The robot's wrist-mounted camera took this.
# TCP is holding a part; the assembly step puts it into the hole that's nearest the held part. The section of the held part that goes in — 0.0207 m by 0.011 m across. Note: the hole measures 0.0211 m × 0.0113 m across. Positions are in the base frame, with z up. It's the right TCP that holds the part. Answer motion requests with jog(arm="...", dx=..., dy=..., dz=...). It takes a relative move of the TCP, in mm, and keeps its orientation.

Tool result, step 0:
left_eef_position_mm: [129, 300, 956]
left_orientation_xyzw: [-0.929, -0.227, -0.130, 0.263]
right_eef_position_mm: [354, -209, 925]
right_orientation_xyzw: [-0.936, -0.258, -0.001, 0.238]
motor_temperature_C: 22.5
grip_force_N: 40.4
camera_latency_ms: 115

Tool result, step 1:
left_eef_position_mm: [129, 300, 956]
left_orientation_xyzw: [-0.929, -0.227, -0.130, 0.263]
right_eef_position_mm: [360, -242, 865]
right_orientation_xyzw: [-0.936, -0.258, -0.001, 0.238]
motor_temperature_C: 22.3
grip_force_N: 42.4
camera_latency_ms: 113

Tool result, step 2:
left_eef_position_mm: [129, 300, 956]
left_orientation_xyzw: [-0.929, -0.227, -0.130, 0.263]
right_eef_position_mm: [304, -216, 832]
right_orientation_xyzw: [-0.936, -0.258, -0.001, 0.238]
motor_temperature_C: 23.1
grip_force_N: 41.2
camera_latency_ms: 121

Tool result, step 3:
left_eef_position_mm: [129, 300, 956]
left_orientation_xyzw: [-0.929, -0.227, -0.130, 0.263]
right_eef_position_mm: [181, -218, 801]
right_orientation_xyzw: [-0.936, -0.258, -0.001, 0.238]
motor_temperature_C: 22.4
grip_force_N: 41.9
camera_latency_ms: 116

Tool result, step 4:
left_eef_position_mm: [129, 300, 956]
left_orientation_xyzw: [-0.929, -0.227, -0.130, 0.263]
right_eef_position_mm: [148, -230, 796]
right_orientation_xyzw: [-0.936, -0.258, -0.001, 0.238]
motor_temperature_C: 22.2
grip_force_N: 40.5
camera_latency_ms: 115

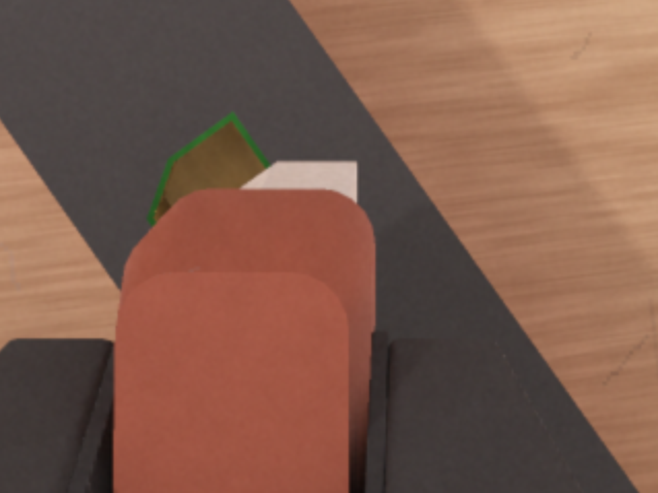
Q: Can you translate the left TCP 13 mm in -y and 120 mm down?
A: jog(arm="left", dx=0, dy=-13, dz=-120)

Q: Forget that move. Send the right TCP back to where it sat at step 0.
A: jog(arm="right", dx=206, dy=21, dz=129)
